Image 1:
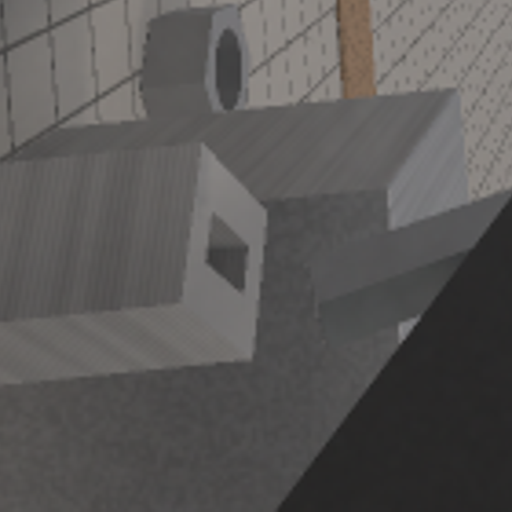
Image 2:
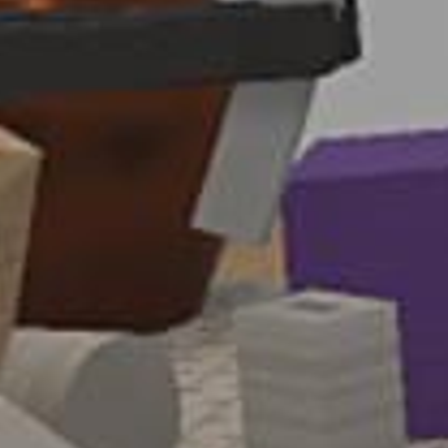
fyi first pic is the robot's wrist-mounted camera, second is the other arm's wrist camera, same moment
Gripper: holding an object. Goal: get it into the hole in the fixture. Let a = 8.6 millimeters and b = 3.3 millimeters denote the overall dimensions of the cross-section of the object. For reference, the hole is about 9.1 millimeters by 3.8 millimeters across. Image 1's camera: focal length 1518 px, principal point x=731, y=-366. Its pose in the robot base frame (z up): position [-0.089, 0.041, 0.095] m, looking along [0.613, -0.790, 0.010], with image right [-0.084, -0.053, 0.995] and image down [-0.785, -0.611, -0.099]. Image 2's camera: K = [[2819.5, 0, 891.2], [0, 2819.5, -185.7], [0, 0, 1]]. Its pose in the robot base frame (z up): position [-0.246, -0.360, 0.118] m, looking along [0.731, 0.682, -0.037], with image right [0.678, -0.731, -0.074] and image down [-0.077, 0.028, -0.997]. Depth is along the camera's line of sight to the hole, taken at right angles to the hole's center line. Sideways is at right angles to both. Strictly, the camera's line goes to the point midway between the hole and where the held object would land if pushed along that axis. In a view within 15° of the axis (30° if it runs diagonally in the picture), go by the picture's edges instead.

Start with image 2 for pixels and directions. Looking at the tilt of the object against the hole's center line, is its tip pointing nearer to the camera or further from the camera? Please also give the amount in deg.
0°
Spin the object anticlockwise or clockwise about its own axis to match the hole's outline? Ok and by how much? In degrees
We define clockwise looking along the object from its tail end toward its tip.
39° clockwise
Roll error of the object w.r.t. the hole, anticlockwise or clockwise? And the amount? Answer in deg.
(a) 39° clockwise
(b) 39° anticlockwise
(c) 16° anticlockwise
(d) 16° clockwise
b
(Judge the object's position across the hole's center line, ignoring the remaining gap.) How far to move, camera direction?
2.2 mm toward the camera.
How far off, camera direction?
2.2 mm too far from the camera.
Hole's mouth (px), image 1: x=228, y=253
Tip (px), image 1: x=314, y=304
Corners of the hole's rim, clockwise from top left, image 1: x=212, y=210, x=248, y=245, x=243, y=295, x=205, y=262
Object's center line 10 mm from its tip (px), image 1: x=451, y=254
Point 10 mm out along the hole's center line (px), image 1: x=357, y=240
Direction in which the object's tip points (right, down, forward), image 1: [-0.91, 0.21, -0.36]
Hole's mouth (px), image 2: x=313, y=306
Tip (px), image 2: x=229, y=236
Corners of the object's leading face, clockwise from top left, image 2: x=191, y=226, x=199, y=224, x=266, y=245, x=259, y=248
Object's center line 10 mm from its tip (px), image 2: x=254, y=155
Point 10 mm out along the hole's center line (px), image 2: x=306, y=223
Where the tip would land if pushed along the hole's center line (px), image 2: x=235, y=311
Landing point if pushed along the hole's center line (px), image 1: x=186, y=317
